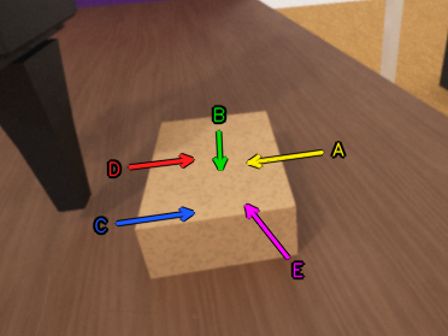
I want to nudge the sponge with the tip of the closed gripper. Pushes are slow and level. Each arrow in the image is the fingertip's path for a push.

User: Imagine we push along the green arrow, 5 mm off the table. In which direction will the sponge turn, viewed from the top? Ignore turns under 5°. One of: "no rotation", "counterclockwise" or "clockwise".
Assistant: no rotation
